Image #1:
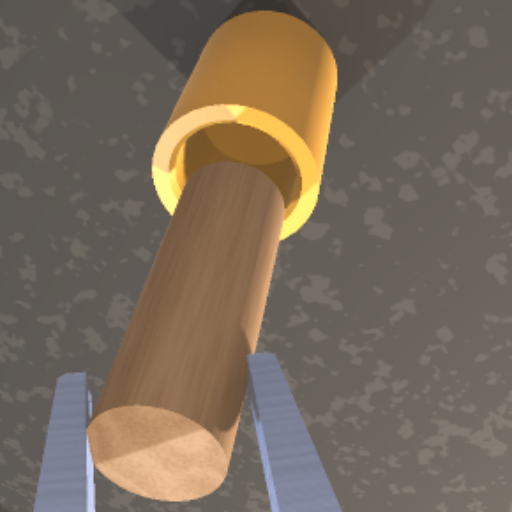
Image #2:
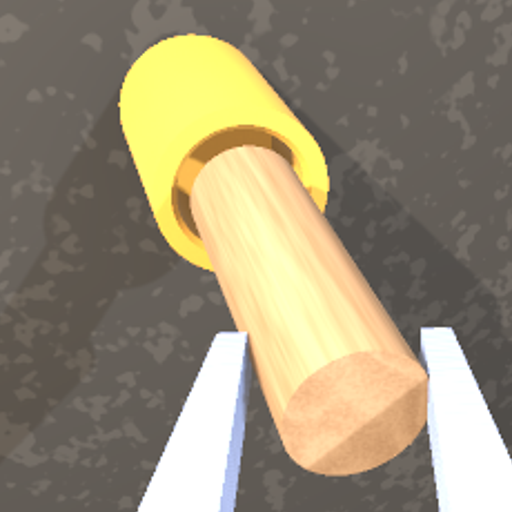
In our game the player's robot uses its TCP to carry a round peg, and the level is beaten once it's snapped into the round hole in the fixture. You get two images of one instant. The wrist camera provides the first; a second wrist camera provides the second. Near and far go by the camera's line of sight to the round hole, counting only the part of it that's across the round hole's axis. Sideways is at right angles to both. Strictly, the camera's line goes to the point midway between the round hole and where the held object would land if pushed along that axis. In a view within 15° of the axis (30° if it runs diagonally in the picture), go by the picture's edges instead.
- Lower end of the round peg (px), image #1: [232, 206]
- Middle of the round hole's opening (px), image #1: [234, 179]
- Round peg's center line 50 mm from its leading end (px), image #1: [187, 352]
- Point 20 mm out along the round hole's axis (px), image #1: [218, 228]
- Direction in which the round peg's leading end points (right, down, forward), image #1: [0.21, -0.54, 0.82]
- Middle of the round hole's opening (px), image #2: [243, 194]
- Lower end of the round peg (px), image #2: [246, 199]
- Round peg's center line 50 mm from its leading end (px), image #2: [311, 323]
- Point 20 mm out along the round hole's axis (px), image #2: [265, 233]
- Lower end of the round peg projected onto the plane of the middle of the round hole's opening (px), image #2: [238, 185]
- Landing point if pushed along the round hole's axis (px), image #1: [238, 188]

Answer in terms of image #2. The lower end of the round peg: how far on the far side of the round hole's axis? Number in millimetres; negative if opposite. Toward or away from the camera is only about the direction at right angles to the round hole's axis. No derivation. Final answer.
-2.6

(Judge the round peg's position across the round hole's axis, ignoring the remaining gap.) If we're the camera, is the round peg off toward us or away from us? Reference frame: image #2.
toward us

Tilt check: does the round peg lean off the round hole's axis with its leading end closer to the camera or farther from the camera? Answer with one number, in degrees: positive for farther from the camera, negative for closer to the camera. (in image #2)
-1.0

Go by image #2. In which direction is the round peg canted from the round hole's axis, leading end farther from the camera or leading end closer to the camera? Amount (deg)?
Closer, 1.0°

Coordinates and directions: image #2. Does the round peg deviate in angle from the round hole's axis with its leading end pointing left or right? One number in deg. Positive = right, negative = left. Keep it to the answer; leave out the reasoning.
1.3

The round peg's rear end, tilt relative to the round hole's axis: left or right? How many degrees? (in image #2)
Left, 1.3°

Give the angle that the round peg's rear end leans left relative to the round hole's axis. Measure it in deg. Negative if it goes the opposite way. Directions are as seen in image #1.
-0.3
